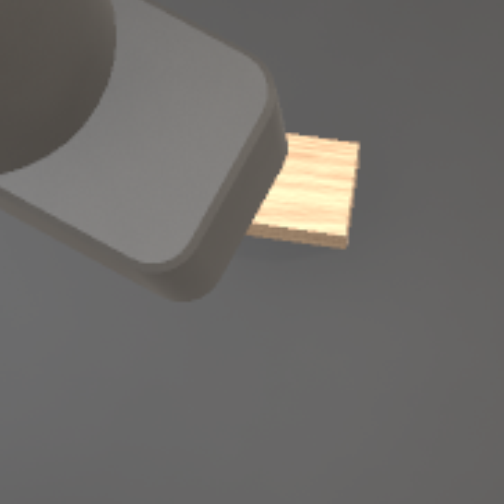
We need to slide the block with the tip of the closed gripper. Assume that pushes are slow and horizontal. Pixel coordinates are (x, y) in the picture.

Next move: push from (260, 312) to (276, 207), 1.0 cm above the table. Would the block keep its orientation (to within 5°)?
No.
